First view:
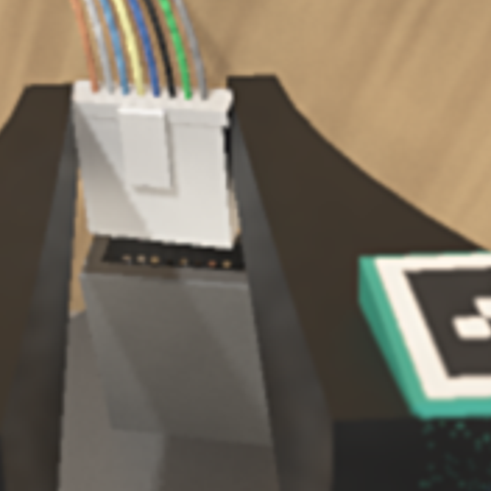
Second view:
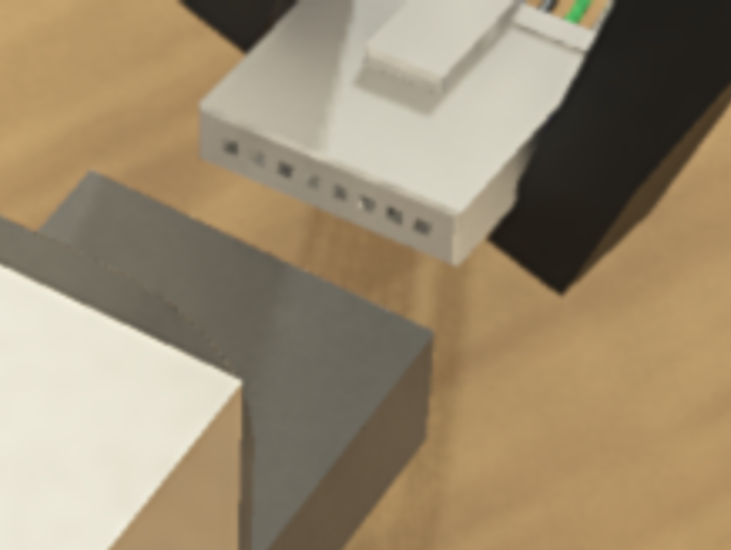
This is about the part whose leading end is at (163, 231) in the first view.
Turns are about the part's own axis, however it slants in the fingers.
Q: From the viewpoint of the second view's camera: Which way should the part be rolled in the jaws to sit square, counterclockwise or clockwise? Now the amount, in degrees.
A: clockwise, 18 degrees
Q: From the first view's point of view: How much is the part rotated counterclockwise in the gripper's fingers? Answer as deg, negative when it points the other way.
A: -18
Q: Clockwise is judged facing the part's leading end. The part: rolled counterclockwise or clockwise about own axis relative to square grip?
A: counterclockwise
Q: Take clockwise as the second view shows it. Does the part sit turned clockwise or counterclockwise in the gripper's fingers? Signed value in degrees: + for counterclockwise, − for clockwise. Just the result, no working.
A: 18
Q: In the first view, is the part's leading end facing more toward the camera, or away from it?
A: away
